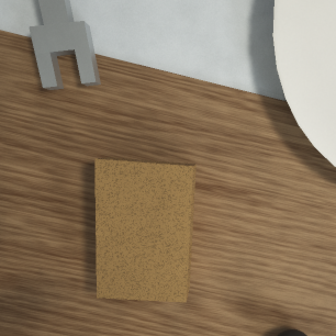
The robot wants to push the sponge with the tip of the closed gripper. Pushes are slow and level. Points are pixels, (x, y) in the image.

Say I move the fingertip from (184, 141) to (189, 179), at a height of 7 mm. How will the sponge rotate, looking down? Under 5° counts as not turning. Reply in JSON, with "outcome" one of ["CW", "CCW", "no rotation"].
{"outcome": "CW"}
